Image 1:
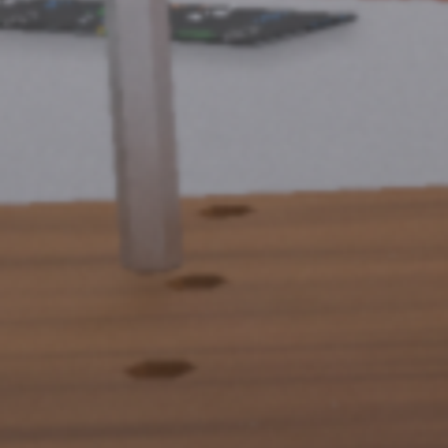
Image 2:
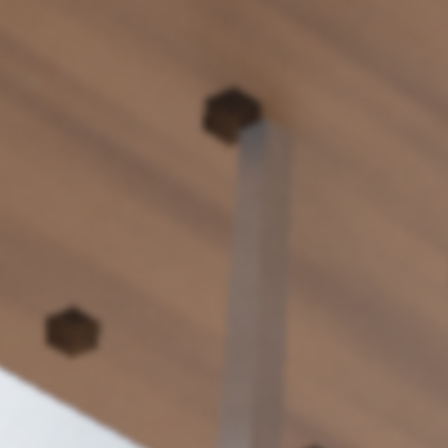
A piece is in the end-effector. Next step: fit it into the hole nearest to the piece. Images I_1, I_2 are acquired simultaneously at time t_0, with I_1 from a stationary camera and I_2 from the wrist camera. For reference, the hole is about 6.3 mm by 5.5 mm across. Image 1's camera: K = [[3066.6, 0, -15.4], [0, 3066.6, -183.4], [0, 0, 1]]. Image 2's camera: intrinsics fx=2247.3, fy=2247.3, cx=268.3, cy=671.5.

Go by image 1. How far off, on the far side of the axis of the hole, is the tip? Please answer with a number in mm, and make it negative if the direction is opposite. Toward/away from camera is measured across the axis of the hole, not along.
0.4

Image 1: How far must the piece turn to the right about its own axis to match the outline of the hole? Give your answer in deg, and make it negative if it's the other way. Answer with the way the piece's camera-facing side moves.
-2

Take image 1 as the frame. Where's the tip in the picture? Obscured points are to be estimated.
(152, 268)

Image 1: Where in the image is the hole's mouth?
(196, 282)

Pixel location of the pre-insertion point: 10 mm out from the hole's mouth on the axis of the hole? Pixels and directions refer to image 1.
(187, 172)

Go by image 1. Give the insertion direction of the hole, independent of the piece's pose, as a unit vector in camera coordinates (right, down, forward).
[0.08, 0.99, 0.08]

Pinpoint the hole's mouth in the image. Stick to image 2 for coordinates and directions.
(232, 116)

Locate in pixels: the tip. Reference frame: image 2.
(265, 145)

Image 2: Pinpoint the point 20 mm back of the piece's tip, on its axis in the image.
(260, 256)

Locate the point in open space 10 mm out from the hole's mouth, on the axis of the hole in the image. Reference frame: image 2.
(229, 168)

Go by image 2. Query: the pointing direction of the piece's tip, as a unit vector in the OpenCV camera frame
[0.02, -0.66, 0.75]

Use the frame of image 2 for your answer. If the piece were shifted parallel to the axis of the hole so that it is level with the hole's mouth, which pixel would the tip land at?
(266, 137)

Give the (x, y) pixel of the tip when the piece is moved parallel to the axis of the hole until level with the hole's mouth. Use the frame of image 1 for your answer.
(153, 284)
